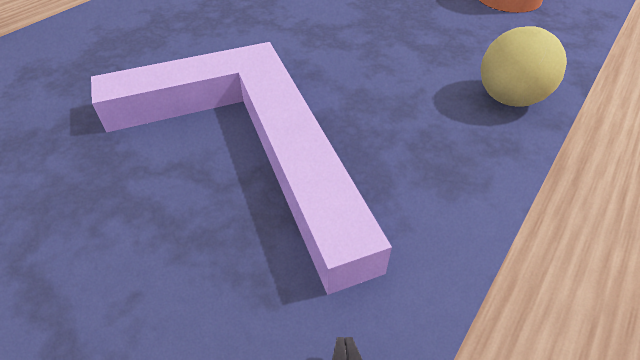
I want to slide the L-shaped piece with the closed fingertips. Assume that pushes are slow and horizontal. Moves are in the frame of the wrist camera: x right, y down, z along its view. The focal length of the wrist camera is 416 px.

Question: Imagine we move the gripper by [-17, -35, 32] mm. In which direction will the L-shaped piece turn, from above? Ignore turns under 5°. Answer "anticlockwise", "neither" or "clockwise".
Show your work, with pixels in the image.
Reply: The push goes from [344, 349] to [298, 234].
In the image, it goes mostly up.
The center of mass is at [248, 122].
The push's line passes through the center of mass.
Pushing up, through the center of mass, slides it with almost no turn.
Answer: neither
